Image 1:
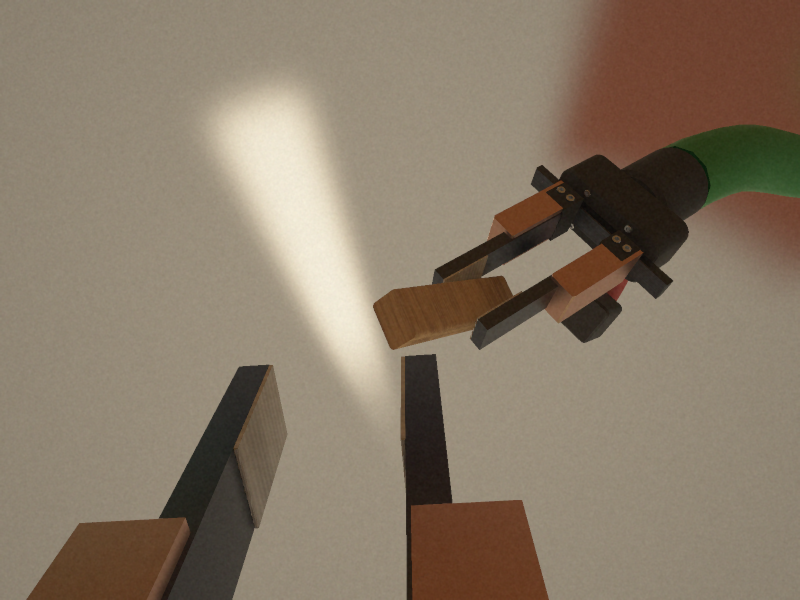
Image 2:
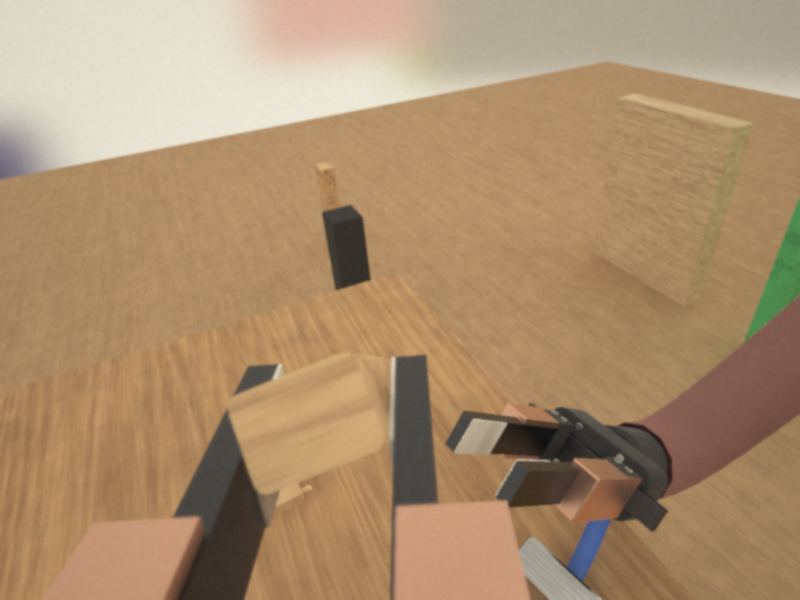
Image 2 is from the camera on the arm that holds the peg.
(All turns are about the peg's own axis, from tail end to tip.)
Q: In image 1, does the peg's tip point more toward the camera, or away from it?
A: toward
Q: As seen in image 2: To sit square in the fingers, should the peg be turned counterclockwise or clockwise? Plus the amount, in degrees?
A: 18° clockwise
